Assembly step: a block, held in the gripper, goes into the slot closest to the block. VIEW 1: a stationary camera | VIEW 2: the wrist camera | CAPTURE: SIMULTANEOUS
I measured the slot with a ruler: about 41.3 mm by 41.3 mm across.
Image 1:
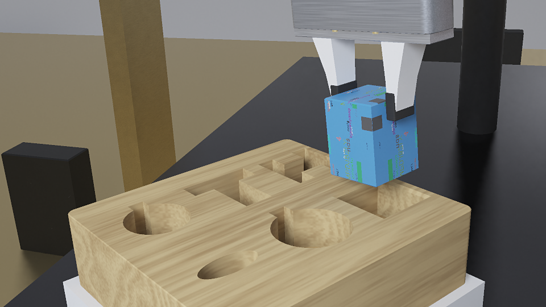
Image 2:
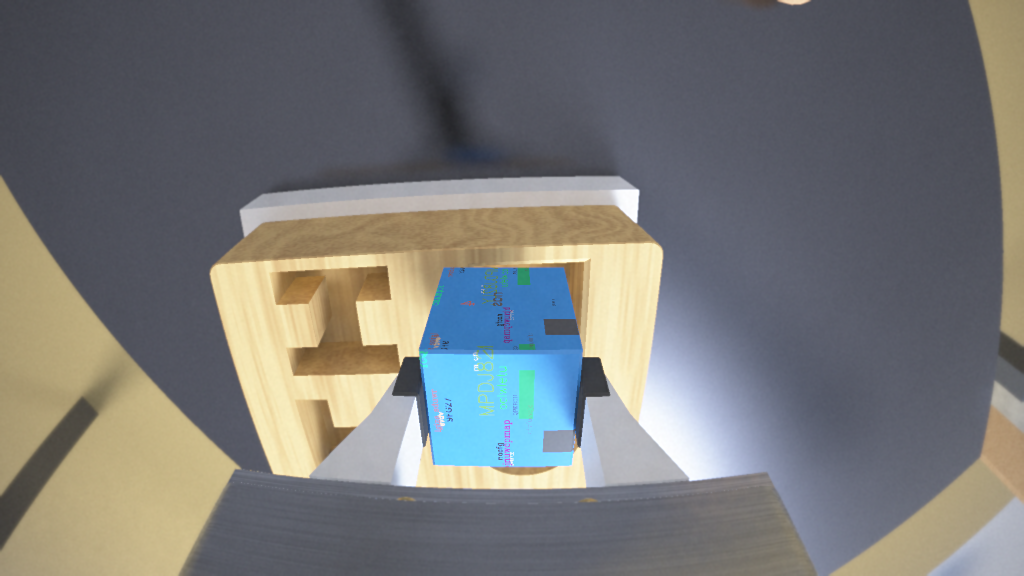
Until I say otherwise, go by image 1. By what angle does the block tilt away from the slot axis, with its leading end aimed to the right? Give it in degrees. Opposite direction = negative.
4.7

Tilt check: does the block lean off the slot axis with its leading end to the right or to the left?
Right

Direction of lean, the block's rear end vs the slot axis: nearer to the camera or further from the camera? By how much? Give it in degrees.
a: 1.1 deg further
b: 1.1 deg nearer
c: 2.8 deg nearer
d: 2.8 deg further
d

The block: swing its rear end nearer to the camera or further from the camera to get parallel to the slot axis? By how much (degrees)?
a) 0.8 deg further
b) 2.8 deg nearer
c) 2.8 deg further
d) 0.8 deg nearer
b

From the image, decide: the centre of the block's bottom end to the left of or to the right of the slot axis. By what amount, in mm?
4.4 mm left

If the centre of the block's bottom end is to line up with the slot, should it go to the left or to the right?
Right

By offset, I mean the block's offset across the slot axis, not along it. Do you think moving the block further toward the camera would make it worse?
No

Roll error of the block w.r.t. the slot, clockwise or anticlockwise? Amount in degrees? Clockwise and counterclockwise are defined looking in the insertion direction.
0.5 deg clockwise

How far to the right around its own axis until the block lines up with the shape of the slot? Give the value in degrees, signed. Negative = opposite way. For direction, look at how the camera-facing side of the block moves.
0.5

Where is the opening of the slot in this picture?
(380, 196)

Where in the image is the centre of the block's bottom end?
(374, 172)

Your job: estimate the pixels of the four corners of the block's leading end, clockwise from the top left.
(332, 174), (372, 158), (416, 169), (376, 187)

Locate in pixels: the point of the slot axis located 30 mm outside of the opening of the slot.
(381, 153)

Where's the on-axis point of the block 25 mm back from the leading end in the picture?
(371, 136)

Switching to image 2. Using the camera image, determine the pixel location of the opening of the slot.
(529, 315)

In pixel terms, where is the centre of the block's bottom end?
(504, 319)

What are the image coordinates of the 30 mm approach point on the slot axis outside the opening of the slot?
(541, 357)

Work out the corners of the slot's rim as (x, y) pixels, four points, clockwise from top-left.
(473, 268), (585, 263), (579, 358), (478, 364)

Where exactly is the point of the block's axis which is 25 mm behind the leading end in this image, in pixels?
(502, 358)

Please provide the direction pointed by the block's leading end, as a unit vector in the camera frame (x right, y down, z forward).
[0.00, -0.43, 0.90]

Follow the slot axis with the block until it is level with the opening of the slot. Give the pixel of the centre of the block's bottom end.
(501, 304)

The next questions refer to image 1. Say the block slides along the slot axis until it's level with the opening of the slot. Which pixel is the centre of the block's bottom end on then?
(374, 188)
